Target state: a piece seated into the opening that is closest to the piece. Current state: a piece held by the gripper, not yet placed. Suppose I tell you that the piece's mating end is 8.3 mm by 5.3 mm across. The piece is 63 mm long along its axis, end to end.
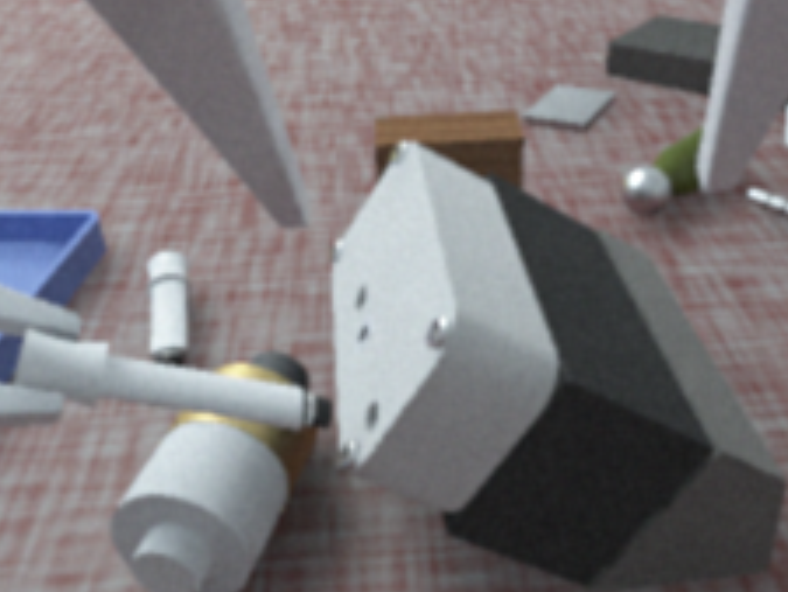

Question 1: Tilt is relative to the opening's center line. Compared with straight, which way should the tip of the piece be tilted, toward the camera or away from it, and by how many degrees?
Away from the camera, 5°

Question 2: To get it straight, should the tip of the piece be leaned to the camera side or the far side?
Lean it 5° to the far side.

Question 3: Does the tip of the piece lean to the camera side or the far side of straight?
It leans to the camera side, by 5°.

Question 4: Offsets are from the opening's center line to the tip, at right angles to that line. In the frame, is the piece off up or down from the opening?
down

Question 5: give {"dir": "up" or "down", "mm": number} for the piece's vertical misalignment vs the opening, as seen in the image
{"dir": "down", "mm": 2.7}

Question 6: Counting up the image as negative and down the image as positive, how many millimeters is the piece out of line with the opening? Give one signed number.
+2.7 mm

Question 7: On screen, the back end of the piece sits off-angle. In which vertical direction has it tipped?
Down

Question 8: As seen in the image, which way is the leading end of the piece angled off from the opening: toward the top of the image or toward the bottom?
top

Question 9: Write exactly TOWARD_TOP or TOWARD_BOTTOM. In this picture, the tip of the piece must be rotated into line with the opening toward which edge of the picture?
TOWARD_BOTTOM

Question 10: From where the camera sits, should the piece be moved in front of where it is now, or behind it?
in front

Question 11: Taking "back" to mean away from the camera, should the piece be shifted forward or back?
forward
